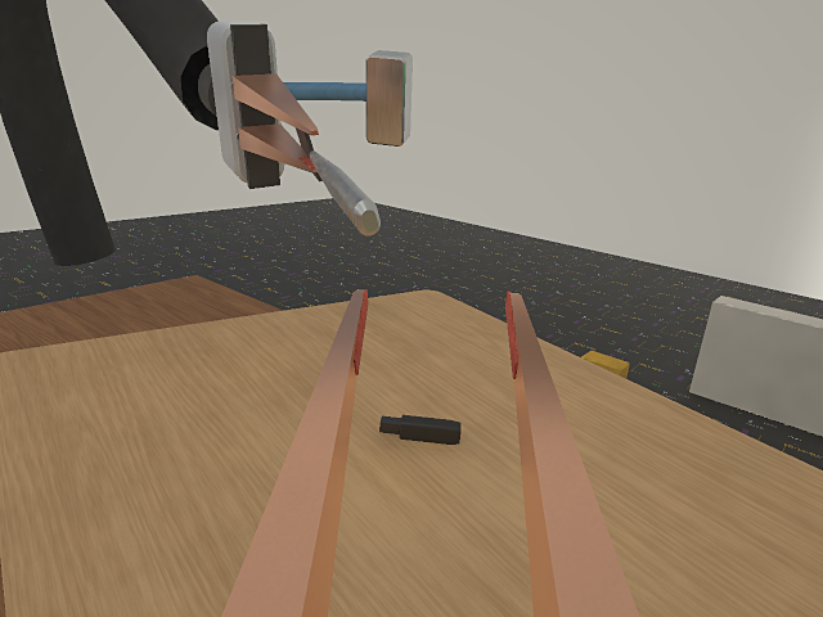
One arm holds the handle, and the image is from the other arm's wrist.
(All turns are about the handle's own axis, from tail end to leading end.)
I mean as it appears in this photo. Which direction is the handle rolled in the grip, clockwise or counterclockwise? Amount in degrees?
Counterclockwise, 14°
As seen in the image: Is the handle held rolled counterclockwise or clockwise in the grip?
Counterclockwise
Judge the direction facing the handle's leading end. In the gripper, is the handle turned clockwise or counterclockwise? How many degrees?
Counterclockwise, 14°
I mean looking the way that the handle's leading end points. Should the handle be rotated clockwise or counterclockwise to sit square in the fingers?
Counterclockwise
